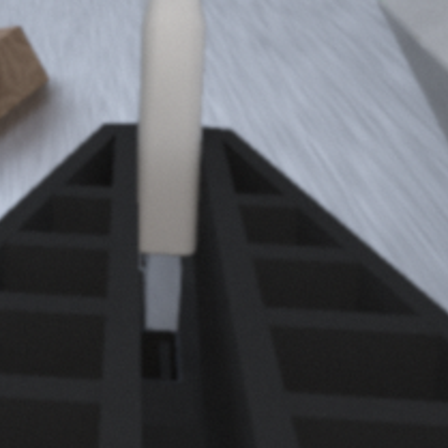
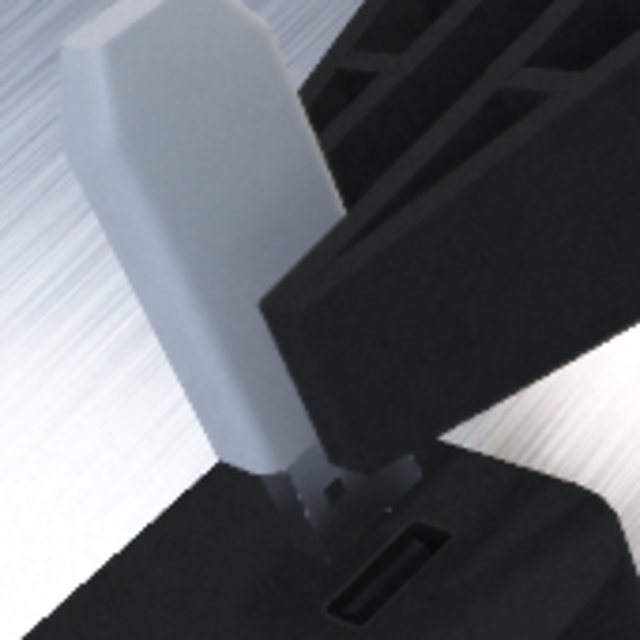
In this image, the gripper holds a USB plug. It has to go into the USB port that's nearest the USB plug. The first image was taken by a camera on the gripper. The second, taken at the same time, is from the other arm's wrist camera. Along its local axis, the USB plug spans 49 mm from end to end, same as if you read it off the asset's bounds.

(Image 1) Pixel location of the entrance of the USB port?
(158, 355)

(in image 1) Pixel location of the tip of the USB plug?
(160, 307)

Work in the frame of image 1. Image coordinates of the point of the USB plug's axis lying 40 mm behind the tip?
(172, 29)

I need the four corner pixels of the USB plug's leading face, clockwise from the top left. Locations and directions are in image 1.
(144, 285), (175, 287), (178, 332), (144, 330)

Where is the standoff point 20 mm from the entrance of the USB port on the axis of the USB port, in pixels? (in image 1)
(164, 222)

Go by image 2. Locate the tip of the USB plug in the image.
(360, 514)

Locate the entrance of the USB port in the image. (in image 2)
(389, 572)

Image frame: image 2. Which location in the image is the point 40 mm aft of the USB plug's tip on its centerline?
(179, 115)

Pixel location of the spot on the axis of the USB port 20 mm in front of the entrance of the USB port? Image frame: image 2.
(310, 397)

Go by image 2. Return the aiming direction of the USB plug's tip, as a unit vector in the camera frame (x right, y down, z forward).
[0.35, 0.77, 0.54]

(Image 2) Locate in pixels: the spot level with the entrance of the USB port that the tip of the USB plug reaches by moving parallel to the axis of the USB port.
(387, 574)

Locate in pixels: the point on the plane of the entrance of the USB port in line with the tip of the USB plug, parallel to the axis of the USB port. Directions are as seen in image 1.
(158, 354)

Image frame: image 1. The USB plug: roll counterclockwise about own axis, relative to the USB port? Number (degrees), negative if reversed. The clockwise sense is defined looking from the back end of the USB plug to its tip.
0

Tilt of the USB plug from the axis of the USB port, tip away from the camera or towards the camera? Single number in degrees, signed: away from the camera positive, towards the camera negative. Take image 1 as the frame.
0

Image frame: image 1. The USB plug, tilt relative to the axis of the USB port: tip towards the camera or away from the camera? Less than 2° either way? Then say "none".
none
